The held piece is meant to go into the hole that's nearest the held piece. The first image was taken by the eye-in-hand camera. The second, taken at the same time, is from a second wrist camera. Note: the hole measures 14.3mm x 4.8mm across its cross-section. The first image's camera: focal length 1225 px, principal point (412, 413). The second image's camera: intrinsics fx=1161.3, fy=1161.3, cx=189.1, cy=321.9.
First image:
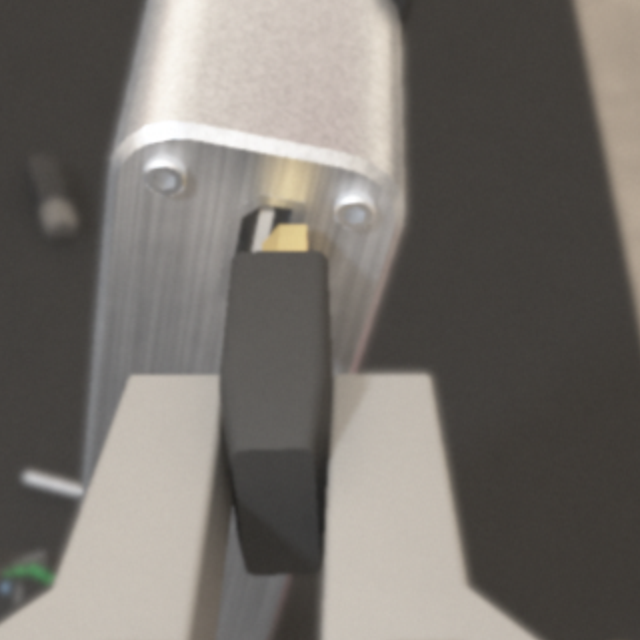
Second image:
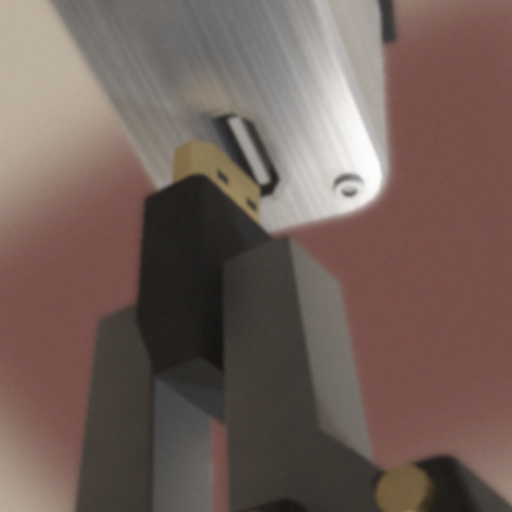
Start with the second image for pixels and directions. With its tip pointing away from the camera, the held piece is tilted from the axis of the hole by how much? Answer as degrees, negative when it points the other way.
-6

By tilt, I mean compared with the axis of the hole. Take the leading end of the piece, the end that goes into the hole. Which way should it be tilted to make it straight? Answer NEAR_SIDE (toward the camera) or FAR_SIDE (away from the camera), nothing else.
FAR_SIDE

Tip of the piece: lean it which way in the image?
Right

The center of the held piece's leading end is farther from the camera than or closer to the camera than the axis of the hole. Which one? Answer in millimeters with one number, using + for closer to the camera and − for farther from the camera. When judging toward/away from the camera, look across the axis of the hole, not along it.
-1

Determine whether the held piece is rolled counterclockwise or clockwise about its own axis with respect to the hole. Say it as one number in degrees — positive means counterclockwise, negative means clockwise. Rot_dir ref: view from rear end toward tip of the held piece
13

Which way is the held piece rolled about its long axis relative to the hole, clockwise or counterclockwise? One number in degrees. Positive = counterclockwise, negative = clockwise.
13

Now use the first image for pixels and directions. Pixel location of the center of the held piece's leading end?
(287, 281)

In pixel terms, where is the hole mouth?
(258, 258)

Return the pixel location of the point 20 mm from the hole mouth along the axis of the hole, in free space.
(244, 403)

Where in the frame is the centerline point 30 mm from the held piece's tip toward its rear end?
(279, 492)

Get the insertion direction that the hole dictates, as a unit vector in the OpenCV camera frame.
[-0.02, -0.75, 0.66]

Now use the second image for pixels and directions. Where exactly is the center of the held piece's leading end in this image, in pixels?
(222, 172)

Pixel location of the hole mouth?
(249, 155)

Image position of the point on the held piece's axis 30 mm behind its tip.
(219, 376)

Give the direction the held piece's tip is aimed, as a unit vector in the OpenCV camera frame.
[0.03, -0.82, 0.57]

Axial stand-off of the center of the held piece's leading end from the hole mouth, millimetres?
2 mm

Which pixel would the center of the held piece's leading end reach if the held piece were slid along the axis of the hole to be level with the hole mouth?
(223, 160)

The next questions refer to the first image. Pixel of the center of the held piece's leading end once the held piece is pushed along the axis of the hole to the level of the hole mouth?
(288, 266)

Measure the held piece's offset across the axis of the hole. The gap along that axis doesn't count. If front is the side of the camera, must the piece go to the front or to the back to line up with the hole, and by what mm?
To the front, 1 mm.
